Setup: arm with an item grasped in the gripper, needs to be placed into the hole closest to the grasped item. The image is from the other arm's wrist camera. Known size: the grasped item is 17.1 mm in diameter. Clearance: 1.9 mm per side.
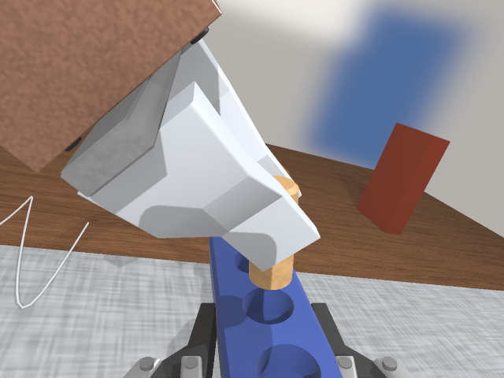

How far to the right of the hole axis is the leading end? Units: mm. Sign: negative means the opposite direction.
0
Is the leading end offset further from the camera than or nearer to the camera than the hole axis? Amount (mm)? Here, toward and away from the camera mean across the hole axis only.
Further, 2 mm
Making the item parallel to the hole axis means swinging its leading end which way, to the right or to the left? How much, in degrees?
0°
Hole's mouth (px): [268, 304]
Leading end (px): [270, 278]
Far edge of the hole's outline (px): [268, 287]
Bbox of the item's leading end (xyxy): [252, 267, 287, 290]
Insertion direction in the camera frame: [-0.01, 0.91, 0.40]
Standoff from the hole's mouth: 11 mm
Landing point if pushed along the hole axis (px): [269, 300]
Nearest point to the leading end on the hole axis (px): [269, 282]
